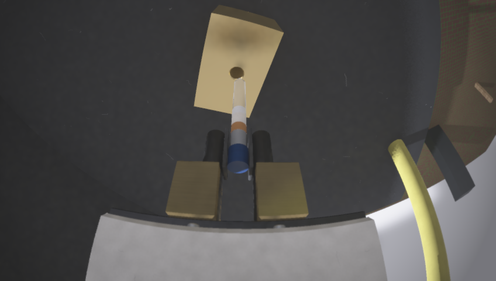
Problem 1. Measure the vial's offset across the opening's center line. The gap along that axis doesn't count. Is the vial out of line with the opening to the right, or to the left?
right
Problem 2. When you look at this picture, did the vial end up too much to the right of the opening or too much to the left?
right
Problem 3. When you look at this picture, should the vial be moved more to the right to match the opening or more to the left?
left
